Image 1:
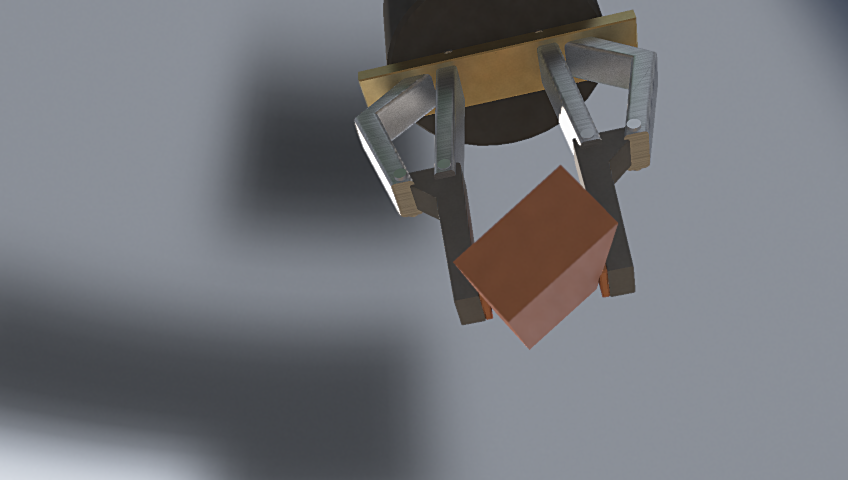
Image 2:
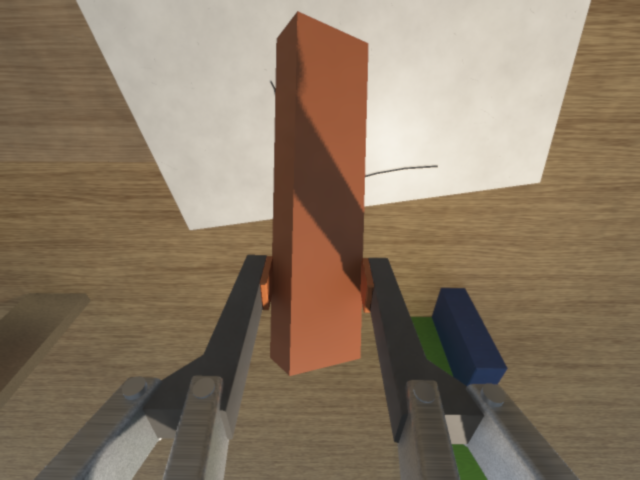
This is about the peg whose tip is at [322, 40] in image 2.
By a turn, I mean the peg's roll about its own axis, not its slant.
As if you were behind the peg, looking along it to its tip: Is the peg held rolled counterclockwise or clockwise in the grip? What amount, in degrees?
31° clockwise
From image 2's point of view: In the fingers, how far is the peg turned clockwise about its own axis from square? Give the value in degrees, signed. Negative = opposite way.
+31
